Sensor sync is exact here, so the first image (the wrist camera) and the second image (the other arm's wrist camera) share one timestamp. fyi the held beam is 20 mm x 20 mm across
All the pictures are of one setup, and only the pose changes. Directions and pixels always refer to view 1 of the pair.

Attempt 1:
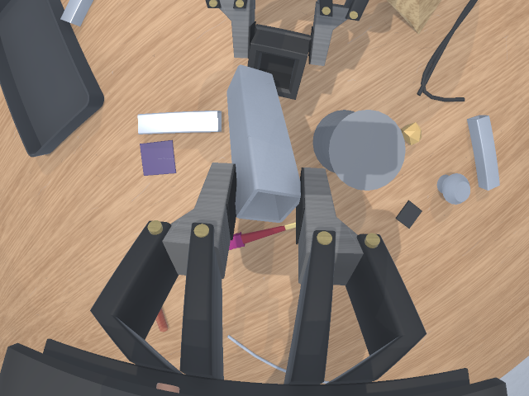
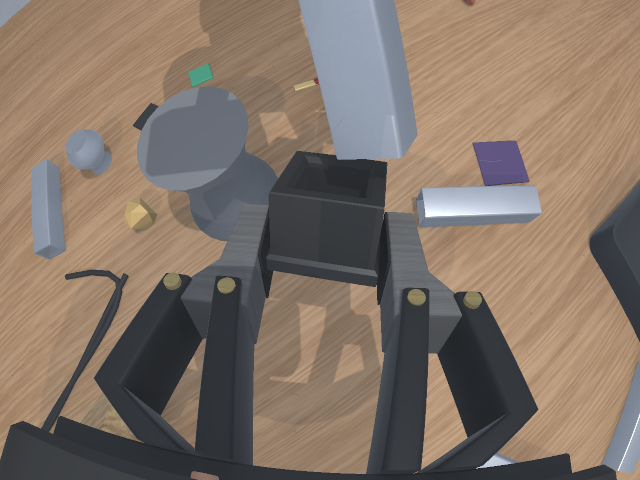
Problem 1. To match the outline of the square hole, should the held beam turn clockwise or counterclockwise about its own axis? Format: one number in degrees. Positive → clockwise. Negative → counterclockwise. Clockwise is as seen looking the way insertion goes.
-16

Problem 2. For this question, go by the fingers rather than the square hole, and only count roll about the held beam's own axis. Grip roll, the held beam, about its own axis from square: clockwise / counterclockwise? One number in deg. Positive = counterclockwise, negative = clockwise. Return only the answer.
-24

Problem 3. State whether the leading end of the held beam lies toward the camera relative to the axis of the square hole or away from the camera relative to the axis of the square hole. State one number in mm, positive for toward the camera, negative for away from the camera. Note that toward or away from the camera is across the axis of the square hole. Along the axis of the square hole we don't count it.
-6

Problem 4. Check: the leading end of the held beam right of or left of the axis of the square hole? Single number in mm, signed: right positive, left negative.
-11

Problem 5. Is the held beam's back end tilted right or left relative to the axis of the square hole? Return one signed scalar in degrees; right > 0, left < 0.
16

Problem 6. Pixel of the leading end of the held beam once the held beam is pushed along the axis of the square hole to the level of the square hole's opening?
(252, 75)

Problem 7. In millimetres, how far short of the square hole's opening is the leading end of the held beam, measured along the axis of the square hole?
9 mm

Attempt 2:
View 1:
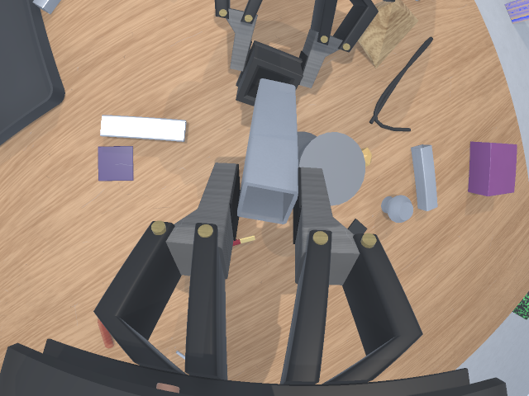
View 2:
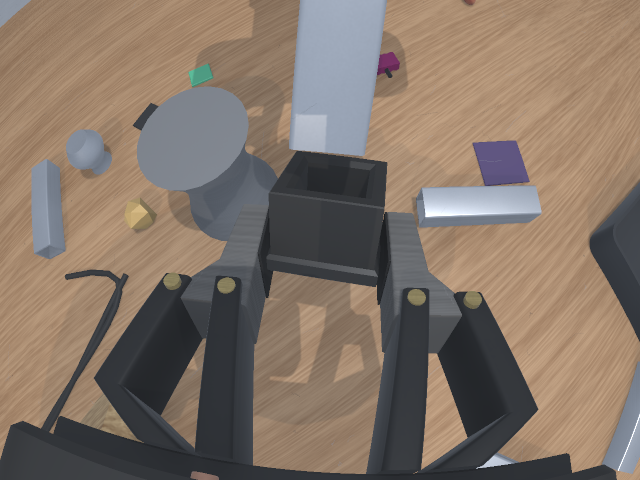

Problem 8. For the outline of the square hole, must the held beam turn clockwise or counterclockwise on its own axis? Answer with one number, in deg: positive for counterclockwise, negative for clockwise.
-11

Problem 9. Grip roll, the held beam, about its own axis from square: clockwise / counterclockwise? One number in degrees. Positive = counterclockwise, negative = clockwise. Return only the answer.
-11

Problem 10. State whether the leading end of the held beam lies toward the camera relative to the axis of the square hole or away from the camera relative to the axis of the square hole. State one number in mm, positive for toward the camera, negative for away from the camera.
0

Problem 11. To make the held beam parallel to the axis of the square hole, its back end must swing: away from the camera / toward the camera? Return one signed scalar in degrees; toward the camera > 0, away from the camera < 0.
1

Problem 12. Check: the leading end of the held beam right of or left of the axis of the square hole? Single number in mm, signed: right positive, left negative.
3

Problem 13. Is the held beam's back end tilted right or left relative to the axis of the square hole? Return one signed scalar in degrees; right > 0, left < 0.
-3

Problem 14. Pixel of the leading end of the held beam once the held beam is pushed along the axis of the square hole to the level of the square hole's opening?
(274, 87)

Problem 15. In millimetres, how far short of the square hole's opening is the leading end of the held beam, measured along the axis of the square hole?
11 mm

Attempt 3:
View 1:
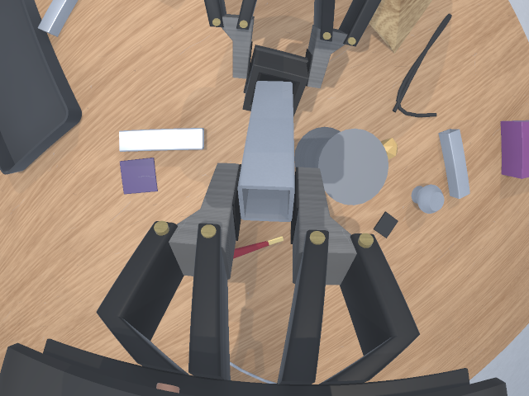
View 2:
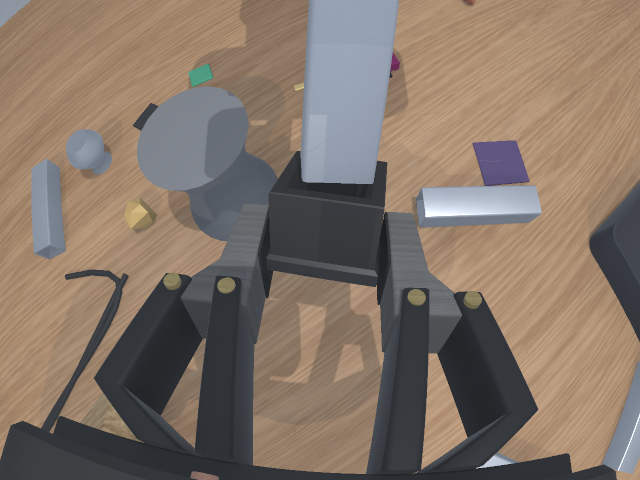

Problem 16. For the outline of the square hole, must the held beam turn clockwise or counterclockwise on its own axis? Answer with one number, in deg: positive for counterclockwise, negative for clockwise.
-15

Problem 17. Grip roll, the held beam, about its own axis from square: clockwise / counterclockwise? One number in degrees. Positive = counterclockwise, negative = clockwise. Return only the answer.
2

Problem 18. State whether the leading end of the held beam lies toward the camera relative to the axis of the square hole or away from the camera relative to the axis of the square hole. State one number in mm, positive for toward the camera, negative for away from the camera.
0

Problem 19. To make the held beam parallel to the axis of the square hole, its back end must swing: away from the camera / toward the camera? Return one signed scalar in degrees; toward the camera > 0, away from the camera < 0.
-2

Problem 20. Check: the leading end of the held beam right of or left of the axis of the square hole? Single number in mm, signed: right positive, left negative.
0

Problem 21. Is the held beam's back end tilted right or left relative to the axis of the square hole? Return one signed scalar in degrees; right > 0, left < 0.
-1

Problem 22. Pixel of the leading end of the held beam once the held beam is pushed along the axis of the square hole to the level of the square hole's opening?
(274, 94)

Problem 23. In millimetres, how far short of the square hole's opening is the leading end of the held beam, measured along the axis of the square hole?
3 mm
